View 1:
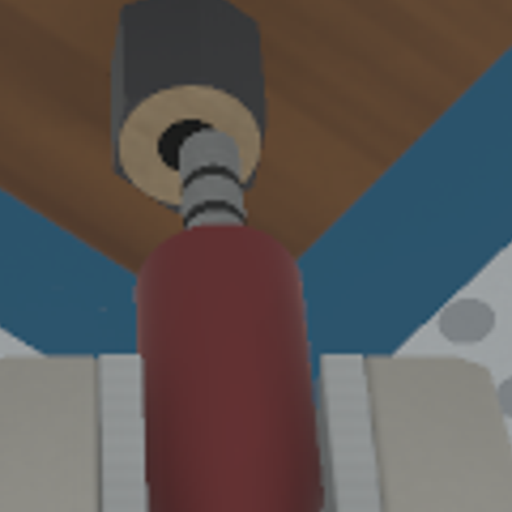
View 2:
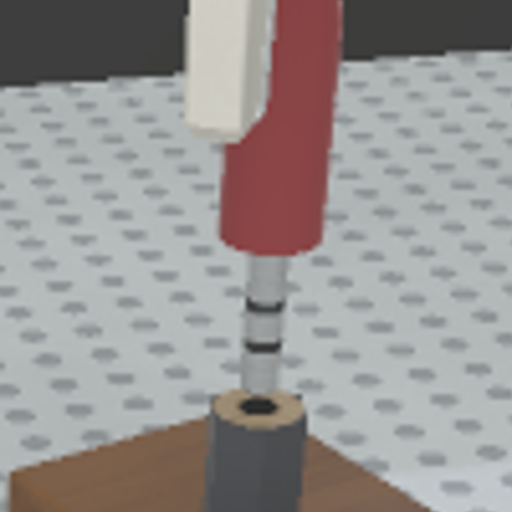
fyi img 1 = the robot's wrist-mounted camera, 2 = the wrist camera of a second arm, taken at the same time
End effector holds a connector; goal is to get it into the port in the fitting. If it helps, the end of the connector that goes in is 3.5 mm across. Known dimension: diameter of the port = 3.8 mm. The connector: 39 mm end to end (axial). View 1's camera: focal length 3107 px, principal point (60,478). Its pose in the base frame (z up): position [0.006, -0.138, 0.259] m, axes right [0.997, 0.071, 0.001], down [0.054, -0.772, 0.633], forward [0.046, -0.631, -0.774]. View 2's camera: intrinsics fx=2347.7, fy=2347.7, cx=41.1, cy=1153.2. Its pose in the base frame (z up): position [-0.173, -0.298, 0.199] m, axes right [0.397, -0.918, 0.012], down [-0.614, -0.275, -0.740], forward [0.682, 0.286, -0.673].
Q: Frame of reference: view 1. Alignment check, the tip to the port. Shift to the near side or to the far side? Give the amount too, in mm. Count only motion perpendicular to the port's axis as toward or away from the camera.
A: 0.3 mm to the far side

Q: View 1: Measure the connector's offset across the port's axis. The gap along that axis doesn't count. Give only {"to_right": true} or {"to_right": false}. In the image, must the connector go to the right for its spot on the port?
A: {"to_right": false}

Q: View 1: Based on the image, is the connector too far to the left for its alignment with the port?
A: No
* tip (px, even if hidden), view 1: (209,150)
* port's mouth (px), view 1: (189,146)
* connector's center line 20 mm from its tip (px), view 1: (223,358)
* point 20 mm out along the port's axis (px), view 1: (202,352)
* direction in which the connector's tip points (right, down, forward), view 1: [0.00, -0.63, 0.77]
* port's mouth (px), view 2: (258,407)
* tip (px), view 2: (258,391)
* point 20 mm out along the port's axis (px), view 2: (275,182)
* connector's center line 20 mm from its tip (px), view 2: (275,165)
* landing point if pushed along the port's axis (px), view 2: (257,401)
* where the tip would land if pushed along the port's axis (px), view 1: (208,140)

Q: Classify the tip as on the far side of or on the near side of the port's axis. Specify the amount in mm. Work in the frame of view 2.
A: 1.1 mm to the far side

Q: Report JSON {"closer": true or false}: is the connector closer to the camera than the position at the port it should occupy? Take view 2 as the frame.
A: {"closer": false}
